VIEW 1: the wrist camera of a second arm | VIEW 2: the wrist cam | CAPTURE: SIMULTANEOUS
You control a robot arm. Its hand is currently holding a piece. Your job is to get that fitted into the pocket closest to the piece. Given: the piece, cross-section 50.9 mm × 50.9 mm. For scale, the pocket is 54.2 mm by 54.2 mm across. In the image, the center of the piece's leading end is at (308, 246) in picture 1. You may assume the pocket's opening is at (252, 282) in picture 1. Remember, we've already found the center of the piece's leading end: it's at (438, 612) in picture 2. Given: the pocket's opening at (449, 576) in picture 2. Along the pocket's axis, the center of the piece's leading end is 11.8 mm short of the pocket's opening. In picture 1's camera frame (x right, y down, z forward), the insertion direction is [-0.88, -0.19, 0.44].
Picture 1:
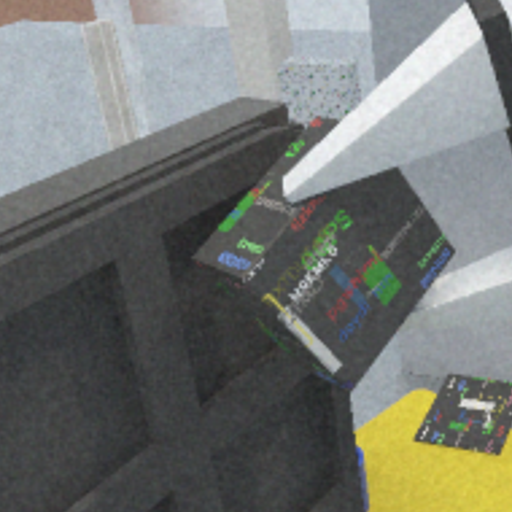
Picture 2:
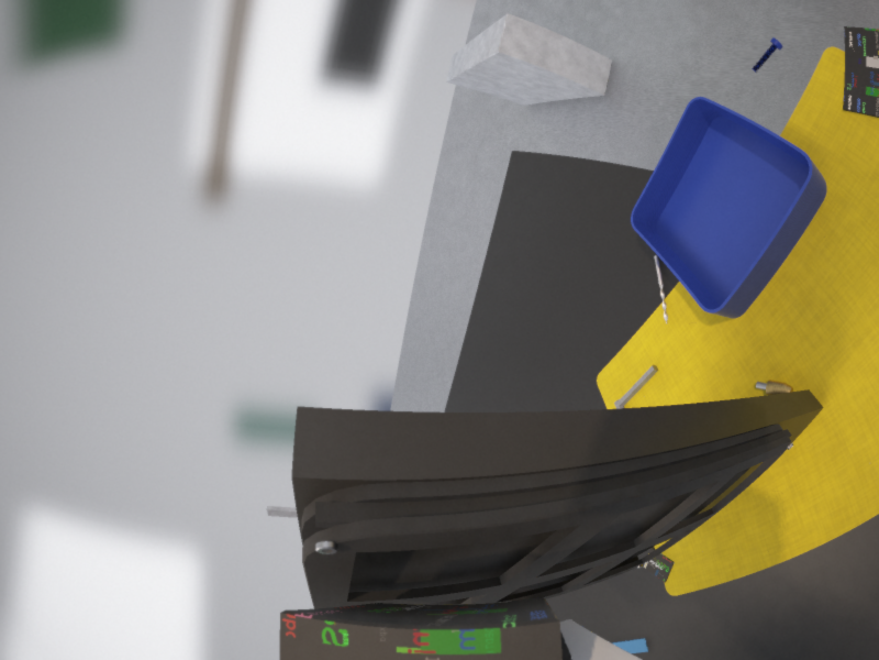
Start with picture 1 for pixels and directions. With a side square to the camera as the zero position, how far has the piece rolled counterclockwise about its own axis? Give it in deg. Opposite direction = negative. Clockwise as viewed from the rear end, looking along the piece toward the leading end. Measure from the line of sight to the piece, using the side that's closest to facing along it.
-26
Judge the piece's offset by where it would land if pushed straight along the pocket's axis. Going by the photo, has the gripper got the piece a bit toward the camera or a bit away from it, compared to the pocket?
A bit away from the camera, 5.1 mm.
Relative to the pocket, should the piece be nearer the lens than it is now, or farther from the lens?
Nearer
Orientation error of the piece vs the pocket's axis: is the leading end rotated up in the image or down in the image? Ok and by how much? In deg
4° up
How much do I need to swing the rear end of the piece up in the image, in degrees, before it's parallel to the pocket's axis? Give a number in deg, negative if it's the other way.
4
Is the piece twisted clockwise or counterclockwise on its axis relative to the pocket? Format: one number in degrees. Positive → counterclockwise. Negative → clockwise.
28
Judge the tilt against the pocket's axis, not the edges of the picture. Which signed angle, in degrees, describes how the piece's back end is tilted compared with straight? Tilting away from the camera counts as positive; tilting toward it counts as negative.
-16°
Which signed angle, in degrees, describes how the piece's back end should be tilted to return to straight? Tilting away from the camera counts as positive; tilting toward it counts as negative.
+16°
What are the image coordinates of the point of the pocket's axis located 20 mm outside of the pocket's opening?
(310, 297)
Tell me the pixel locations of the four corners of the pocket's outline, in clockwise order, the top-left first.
(161, 233), (299, 158), (321, 320), (201, 415)
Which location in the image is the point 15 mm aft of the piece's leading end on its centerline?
(341, 257)
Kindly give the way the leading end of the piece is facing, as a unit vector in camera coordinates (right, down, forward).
[-0.71, -0.21, 0.67]
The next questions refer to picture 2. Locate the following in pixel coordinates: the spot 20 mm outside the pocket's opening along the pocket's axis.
(465, 642)
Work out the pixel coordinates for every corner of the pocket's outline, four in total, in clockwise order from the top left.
(356, 552), (580, 524), (501, 585), (346, 601)
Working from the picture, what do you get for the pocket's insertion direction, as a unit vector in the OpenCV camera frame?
[-0.19, -0.62, 0.77]
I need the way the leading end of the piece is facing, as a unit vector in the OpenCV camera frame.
[-0.03, -0.79, 0.61]
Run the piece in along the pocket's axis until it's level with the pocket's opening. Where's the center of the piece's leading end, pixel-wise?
(429, 567)
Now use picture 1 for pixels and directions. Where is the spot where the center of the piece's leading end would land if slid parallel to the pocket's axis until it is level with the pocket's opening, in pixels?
(274, 238)
